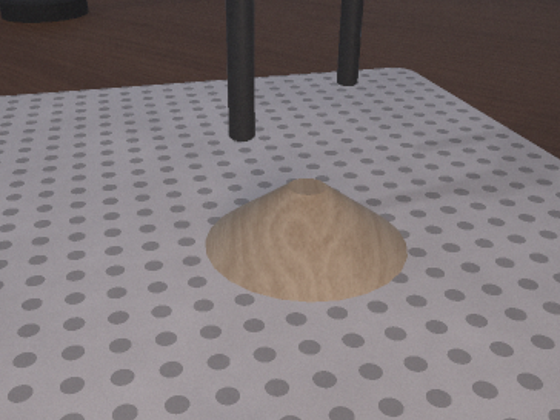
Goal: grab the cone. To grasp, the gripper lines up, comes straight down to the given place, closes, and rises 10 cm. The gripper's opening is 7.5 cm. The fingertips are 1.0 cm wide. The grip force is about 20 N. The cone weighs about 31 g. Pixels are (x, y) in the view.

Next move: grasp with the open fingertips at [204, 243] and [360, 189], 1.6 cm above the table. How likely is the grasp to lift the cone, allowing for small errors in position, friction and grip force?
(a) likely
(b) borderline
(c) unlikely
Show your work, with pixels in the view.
Way in: clear.
The fingers overlap it by 0.9 cm from their tips.
They meet a corner or a slope.
That's too steep for friction to hold.
Answer: c
